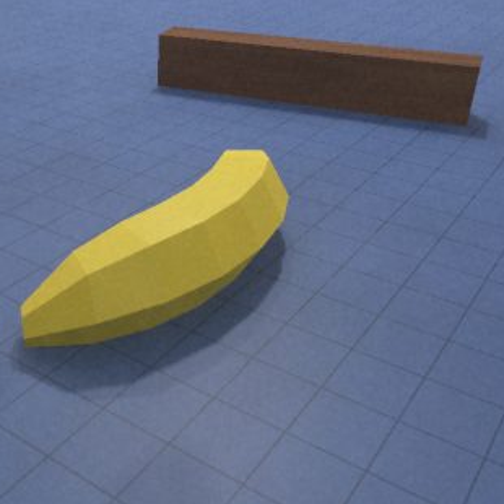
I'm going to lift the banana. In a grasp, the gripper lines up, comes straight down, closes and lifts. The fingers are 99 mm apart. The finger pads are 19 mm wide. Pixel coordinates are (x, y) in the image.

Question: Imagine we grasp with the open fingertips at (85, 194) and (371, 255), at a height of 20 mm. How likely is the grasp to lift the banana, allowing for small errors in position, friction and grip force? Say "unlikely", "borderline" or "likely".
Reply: borderline
